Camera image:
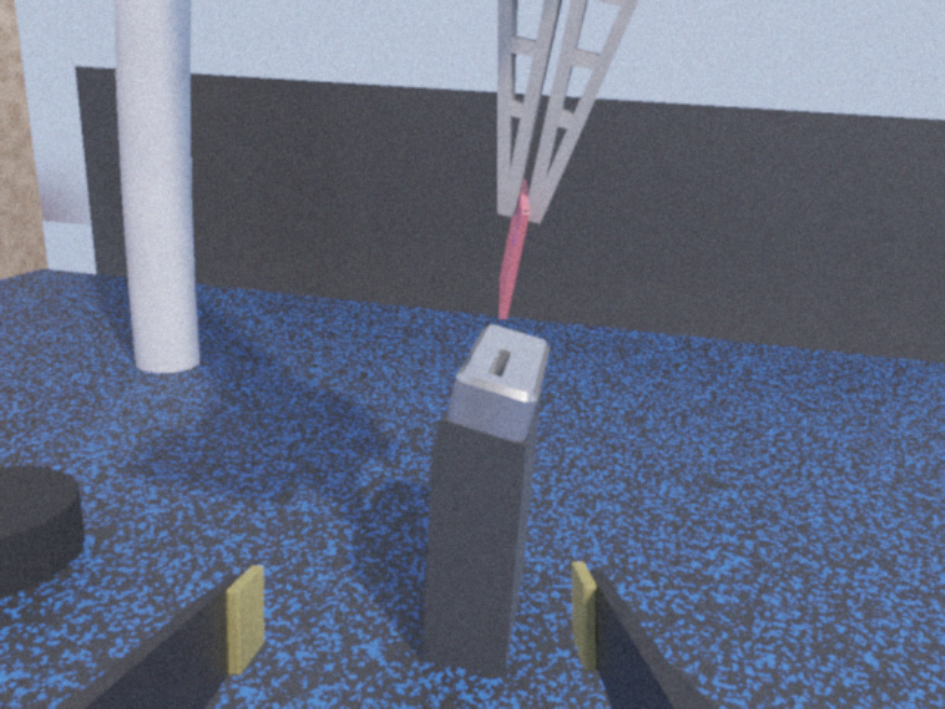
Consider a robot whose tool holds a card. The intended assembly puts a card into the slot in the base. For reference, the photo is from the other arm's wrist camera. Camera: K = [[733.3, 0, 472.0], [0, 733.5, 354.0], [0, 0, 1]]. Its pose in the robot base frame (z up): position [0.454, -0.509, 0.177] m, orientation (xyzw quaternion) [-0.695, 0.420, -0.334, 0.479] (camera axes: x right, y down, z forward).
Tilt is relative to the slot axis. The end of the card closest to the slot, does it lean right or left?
It leans right.
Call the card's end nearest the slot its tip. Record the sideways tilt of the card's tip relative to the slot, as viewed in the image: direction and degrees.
Right, 3°
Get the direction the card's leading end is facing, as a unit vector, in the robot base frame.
[0.20, 0.20, -0.96]
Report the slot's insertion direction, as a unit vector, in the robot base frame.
[-0.05, 0.18, -0.98]
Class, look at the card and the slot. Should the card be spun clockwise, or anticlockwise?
clockwise
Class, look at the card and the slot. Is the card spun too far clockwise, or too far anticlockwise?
anticlockwise
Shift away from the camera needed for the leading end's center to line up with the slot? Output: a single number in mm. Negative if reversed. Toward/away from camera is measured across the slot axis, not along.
10.8
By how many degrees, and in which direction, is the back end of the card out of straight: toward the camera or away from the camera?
14°, toward the camera
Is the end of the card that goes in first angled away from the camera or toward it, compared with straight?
away
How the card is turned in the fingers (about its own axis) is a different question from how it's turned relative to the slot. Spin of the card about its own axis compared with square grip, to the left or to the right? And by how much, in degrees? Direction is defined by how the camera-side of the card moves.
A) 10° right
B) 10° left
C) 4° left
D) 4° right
A
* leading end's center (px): [502, 298]
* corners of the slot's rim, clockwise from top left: [500, 347], [511, 350], [501, 376], [489, 373]
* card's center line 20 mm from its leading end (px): [515, 235]
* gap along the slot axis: 23.0 mm
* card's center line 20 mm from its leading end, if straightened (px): [521, 231]
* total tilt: 14°
